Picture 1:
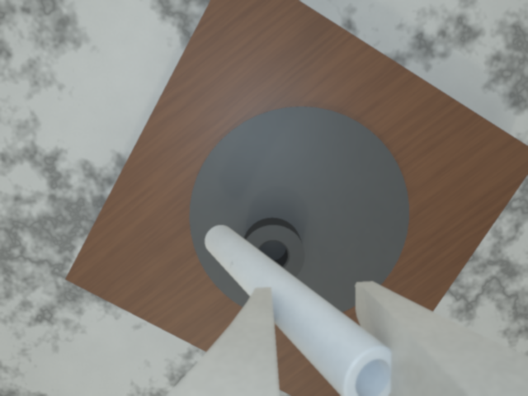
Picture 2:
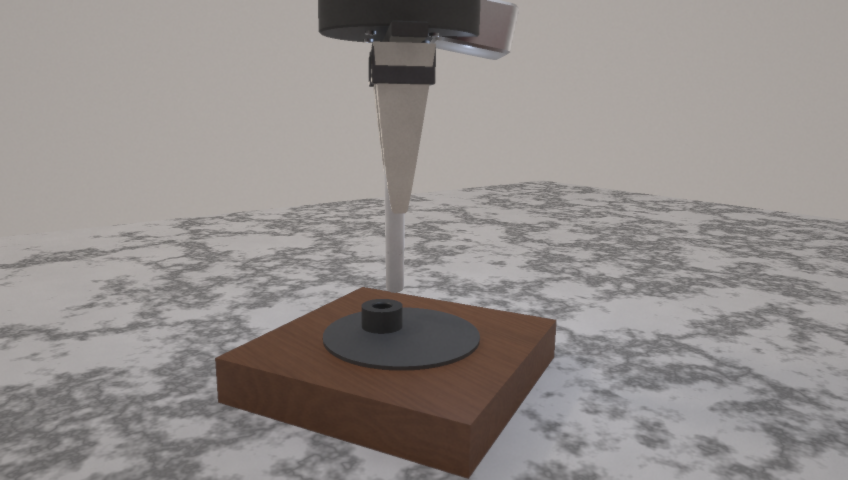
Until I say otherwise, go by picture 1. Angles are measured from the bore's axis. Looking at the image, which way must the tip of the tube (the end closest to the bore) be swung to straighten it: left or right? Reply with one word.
right
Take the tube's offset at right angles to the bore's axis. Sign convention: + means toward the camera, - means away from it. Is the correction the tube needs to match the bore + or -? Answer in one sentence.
The correction is -.
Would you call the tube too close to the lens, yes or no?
Yes
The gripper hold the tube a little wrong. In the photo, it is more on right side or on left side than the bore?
Left side
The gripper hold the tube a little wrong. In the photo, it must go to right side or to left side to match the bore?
Right side
